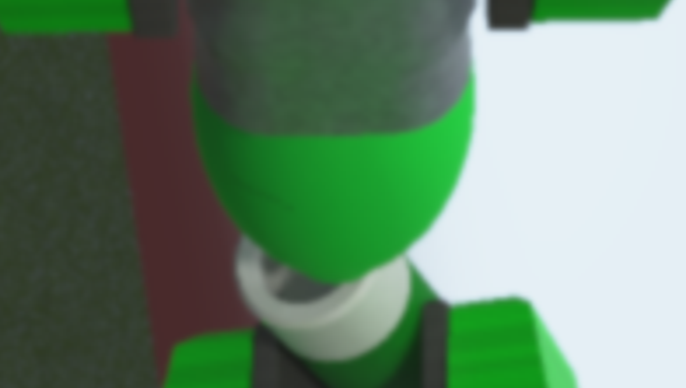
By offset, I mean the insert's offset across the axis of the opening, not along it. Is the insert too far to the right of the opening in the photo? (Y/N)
Y

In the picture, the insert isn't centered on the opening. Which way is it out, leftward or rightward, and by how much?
Rightward, 2.9 mm

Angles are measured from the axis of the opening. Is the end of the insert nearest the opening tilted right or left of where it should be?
left

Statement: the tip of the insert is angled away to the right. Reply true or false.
false
